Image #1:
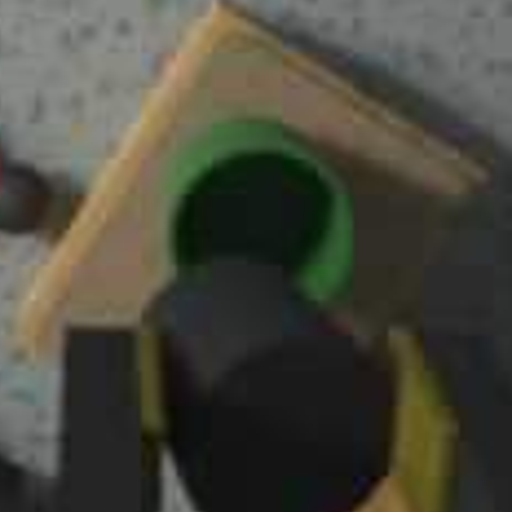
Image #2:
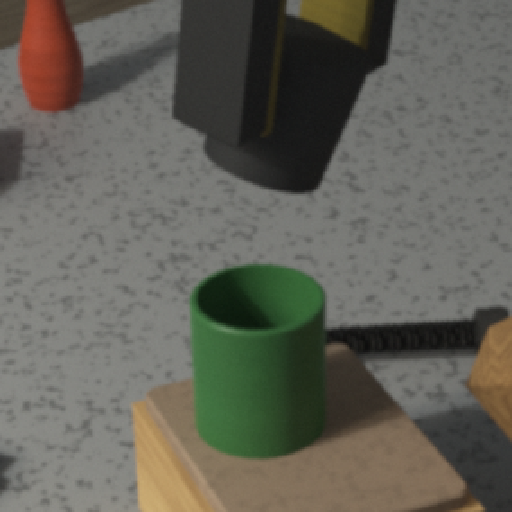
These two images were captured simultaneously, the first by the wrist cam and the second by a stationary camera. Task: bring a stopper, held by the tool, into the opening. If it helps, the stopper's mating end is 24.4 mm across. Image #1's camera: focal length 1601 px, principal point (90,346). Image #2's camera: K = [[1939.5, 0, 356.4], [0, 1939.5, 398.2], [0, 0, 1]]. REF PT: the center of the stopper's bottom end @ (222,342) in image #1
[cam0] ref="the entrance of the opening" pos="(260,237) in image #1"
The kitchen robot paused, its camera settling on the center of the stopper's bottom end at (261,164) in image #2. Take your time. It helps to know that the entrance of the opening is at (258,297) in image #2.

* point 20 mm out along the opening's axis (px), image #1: (269,267)
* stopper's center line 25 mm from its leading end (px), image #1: (292,443)
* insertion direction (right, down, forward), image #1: [0.04, -0.26, 0.96]
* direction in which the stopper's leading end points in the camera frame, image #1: [-0.23, -0.44, 0.86]
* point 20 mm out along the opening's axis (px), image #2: (256,208)
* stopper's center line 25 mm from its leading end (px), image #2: (304,40)
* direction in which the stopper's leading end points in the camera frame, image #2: [-0.33, 0.84, 0.43]
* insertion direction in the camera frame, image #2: [-0.01, 0.83, 0.56]
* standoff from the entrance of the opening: 34 mm
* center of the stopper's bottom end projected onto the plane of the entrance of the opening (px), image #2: (265,320)
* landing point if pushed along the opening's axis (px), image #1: (213,280)

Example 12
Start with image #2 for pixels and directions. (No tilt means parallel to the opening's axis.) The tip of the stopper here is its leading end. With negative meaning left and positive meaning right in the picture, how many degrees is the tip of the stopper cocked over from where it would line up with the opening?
-19°

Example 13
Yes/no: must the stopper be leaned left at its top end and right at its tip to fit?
yes

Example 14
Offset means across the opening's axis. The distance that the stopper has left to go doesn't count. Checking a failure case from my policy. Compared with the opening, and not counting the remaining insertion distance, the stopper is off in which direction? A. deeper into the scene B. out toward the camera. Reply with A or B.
B

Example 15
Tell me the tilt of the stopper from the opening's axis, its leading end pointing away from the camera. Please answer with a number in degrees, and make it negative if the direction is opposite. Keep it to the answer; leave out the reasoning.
-6
